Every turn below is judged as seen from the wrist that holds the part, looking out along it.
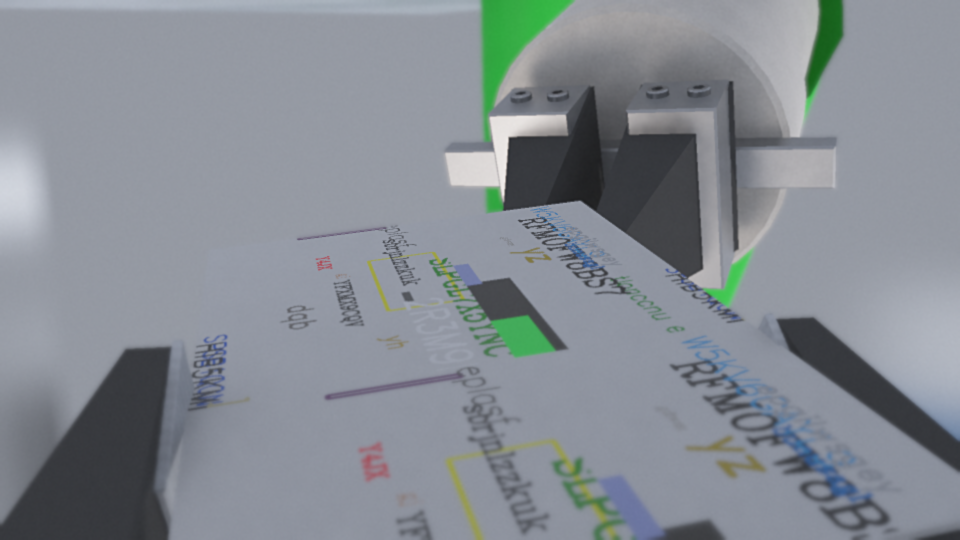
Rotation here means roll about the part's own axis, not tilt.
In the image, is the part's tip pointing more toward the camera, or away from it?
away

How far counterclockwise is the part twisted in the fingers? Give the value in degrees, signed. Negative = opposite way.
4.7
